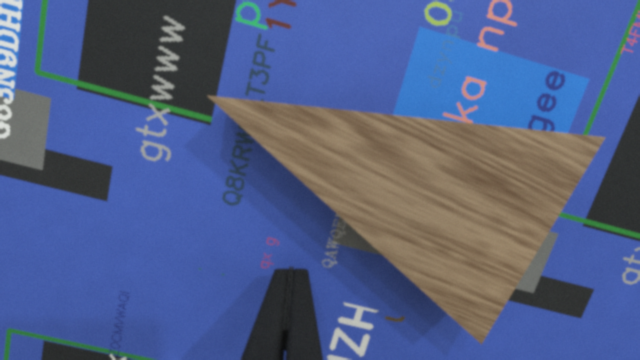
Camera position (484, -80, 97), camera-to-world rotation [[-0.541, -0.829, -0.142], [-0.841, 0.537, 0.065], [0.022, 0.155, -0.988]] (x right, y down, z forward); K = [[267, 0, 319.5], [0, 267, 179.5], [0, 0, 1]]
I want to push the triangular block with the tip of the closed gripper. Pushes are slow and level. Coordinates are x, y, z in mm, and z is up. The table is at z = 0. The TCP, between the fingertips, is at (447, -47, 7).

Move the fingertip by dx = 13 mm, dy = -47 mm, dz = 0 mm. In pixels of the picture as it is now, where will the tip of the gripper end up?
(385, 176)

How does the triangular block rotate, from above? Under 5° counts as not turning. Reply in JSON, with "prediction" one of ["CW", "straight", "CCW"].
{"prediction": "CW"}
